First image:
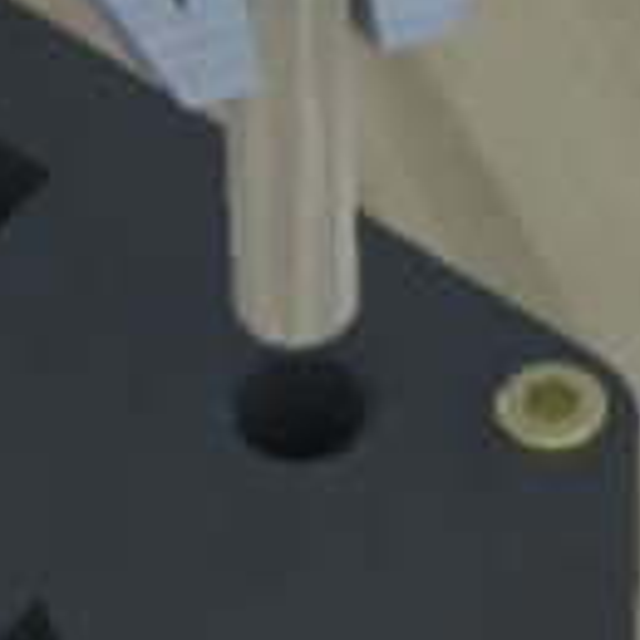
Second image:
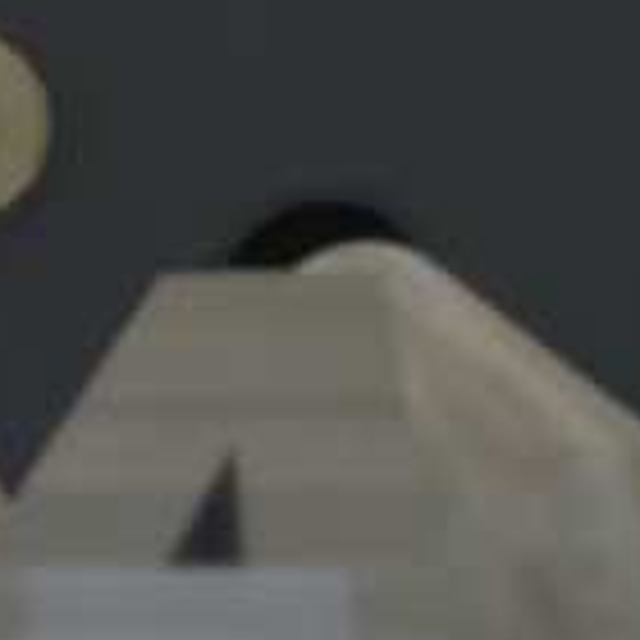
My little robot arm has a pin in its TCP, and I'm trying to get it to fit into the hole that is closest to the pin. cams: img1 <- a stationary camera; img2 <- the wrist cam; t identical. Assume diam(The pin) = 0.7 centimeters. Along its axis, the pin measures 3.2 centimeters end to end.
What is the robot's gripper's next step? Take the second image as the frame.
It's lined up and straight, so guide it straight in.
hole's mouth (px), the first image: (299, 400)
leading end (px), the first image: (295, 298)
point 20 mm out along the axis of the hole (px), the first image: (291, 190)
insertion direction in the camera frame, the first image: [-0.13, 0.62, 0.77]
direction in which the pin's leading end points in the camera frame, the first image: [-0.13, 0.62, 0.77]
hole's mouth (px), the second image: (328, 313)
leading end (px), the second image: (365, 353)
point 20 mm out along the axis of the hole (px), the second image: (410, 415)
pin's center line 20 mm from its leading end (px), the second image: (475, 487)
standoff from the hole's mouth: 10 mm
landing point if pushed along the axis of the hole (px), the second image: (328, 309)
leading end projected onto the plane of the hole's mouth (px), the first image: (299, 402)
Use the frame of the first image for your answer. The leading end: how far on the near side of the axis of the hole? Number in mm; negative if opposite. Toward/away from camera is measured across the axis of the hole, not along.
0
